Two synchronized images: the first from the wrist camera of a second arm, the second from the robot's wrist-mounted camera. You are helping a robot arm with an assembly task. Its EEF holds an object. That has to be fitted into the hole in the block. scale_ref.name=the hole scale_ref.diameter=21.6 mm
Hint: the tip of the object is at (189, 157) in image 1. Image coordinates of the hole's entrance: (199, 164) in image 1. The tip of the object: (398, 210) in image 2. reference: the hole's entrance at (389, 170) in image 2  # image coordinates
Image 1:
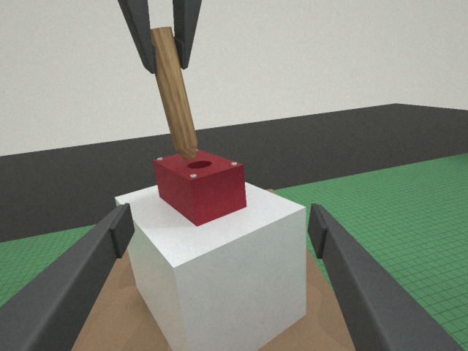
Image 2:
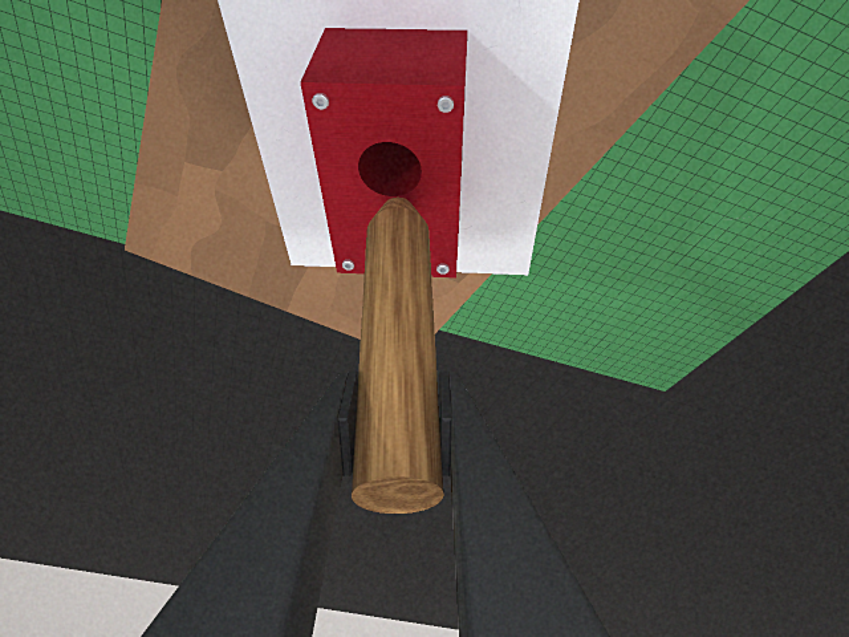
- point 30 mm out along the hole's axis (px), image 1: (194, 130)
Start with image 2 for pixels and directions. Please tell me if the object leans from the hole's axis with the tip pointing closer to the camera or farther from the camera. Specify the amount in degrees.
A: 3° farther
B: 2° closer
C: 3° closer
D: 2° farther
D
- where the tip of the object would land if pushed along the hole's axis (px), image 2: (399, 202)
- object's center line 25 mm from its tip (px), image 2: (398, 258)
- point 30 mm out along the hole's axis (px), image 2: (378, 228)
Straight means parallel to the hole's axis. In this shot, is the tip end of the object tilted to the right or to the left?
It's tilted to the left.
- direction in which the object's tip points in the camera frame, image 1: [0.17, 0.90, 0.39]
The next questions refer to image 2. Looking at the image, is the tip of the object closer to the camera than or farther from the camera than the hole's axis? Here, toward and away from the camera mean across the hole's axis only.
farther
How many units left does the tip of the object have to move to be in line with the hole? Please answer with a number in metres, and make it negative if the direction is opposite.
0.0052
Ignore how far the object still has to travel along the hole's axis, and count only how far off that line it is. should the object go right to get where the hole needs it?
no
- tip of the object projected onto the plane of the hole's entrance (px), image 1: (189, 162)
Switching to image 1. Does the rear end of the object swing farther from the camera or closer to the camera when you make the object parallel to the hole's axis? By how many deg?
3° farther
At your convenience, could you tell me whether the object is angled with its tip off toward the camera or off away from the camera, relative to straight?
Away
